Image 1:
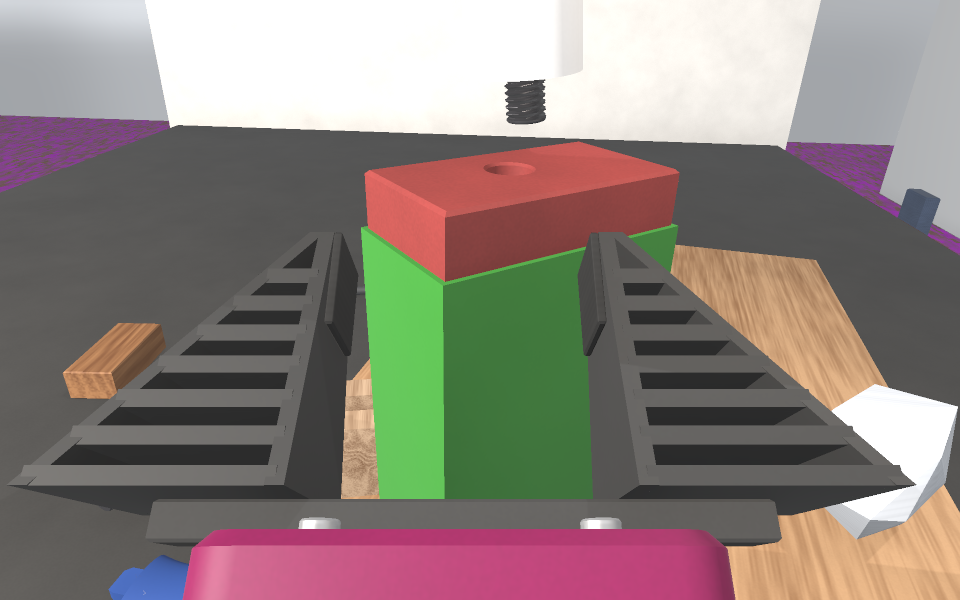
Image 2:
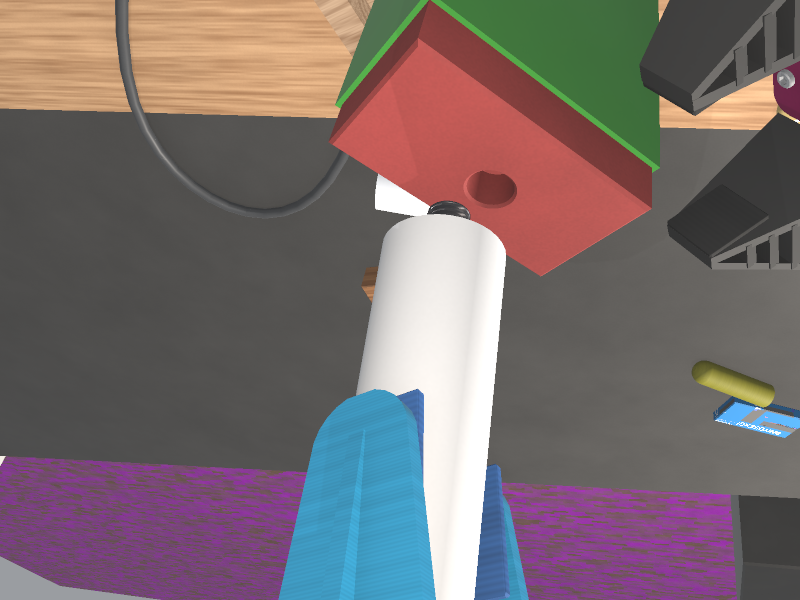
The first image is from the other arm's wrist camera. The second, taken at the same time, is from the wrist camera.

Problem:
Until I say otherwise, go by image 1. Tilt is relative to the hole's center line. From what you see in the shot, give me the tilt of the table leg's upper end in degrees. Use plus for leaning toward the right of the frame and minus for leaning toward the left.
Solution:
-5°
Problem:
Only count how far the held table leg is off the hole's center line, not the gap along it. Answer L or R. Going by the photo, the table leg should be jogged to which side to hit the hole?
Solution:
L
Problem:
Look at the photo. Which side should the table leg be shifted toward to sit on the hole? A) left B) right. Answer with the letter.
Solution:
A
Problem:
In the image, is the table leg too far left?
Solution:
No
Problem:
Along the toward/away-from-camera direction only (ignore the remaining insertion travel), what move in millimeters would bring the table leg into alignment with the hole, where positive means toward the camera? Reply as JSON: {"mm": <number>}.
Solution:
{"mm": 8}
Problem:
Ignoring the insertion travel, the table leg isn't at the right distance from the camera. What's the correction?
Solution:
Bring it closer to the camera.
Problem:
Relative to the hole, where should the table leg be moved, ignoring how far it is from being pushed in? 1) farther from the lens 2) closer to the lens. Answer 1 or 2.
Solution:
2
